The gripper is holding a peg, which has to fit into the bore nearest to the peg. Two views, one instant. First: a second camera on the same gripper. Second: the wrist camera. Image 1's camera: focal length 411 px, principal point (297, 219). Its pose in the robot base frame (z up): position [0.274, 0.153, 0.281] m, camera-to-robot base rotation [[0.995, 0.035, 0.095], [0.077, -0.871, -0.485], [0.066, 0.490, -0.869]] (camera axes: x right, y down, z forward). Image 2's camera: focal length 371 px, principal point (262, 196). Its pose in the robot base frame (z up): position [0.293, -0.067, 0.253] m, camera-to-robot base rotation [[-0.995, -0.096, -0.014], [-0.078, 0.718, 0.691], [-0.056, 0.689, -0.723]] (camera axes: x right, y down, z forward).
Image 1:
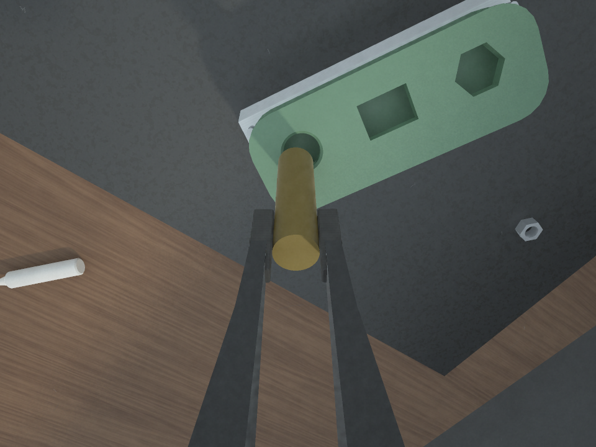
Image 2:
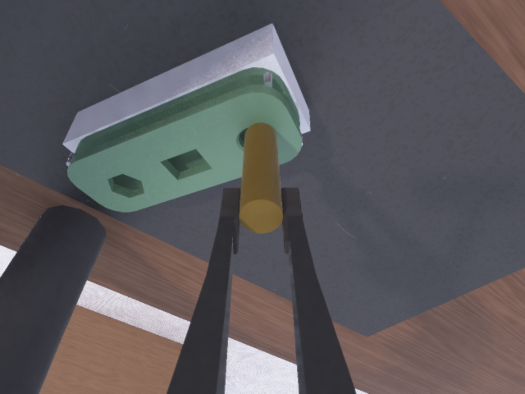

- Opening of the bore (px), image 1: (301, 152)
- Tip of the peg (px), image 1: (295, 163)
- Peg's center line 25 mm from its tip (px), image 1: (295, 186)
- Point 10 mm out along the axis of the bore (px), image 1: (302, 156)
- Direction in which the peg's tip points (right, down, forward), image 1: [0.00, -0.60, 0.80]
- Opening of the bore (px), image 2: (255, 141)
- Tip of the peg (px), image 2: (260, 137)
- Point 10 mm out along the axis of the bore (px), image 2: (255, 152)
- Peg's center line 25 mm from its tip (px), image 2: (260, 157)
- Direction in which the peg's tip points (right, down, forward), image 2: [0.00, -0.60, 0.80]
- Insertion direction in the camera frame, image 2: [-0.01, -0.78, 0.62]
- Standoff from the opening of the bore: 2.7 mm
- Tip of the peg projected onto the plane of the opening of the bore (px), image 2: (260, 134)
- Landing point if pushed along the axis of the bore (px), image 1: (295, 162)
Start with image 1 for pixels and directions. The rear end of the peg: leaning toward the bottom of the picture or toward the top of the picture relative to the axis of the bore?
Down
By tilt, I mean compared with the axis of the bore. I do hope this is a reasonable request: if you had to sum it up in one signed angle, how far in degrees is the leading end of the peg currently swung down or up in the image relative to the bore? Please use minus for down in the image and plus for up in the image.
+15°
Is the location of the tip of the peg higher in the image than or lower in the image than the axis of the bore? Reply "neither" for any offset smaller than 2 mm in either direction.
Lower
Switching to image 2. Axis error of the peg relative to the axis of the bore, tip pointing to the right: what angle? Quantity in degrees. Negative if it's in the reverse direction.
0
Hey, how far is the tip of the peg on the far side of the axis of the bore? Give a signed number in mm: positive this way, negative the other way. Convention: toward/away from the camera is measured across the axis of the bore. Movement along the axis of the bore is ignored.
-5.8
